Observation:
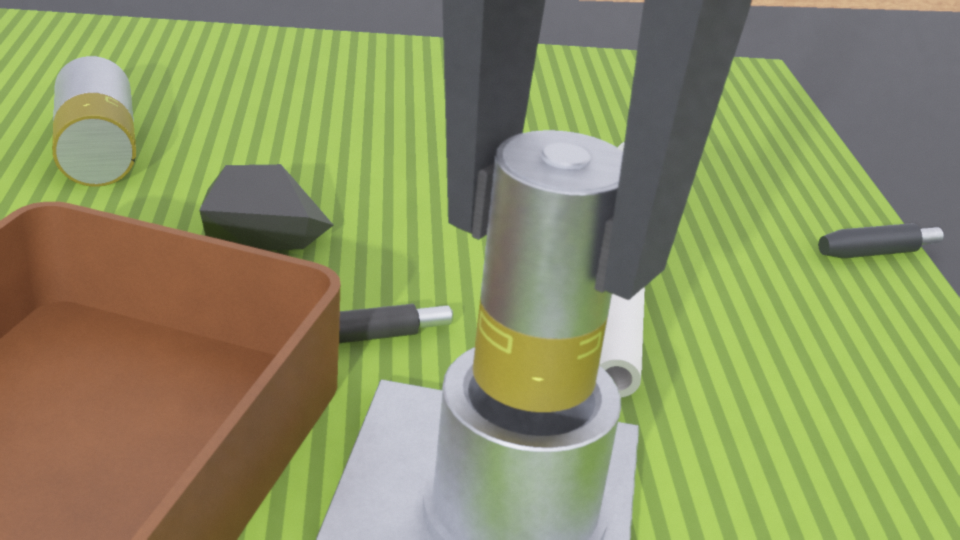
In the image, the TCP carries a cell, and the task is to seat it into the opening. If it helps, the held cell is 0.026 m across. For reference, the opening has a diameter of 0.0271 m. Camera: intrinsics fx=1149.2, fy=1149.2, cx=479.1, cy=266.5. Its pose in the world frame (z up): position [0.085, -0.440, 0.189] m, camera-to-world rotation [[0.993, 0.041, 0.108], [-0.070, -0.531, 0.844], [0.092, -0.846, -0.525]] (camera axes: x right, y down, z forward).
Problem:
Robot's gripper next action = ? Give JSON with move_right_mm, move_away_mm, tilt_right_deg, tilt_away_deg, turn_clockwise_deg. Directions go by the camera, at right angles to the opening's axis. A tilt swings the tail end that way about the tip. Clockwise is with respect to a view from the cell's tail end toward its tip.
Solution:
{"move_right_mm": 0.1, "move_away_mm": -0.1, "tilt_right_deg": 0, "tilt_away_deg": 0, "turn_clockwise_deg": 0}
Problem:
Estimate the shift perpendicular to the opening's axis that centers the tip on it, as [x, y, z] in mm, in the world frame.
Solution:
[0.1, -0.1, 0.0]
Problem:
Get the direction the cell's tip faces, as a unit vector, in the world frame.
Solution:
[0.00, 0.00, -1.00]
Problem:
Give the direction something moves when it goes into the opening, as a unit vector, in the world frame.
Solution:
[0.00, 0.00, -1.00]
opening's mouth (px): [532, 390]
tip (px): [534, 373]
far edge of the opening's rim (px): [537, 353]
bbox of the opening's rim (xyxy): [468, 352, 596, 431]
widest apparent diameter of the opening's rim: 128 px
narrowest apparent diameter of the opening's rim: 78 px
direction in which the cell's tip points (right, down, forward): [-0.09, 0.85, 0.52]
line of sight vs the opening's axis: 53°
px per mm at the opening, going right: 4.8
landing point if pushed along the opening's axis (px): [531, 389]
